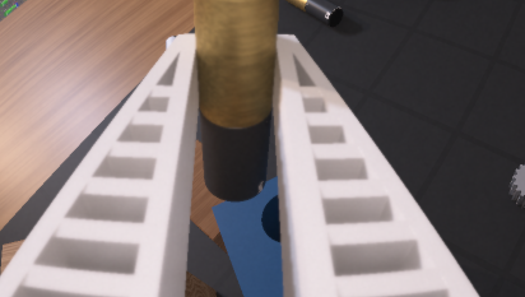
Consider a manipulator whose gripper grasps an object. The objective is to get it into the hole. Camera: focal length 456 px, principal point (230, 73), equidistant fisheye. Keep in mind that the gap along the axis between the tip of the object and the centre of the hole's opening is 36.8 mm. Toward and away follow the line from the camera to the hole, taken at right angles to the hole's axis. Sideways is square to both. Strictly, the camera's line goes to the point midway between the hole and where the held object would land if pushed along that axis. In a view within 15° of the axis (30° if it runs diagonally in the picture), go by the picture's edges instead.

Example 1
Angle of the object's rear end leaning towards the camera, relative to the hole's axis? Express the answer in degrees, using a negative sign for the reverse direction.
-2
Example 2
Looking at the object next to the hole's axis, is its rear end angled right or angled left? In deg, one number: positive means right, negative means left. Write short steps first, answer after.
Tip at (235, 178)
30 mm back along its center line: (235, 75)
If it were straight, that would be at (183, 102)
The difference has a component of 59.2 px right
At about 5.45 px/mm, that's 59.2 / 5.45 = 10.9 mm
Its rear end leans asin(10.9 / 30) = 21° that way, so its tip points left
Answer: +21
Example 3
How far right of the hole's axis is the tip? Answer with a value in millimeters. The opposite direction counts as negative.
-6.5
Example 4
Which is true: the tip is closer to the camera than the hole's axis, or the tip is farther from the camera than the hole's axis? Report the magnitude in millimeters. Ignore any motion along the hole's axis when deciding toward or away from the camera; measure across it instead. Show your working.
Tip at (235, 178), hole at (288, 216)
Gap along the axis ≈ 36.8 mm
Pushed straight in, it lands at (273, 232)
Its miss has a component of 5.6 px closer to the camera
Scale that way ≈ 2.98 px/mm
Offset = 5.6 / 2.98 = 1.9 mm
Answer: Closer, 1.9 mm
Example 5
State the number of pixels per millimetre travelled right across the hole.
3.3
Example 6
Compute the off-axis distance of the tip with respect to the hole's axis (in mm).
6.7 mm
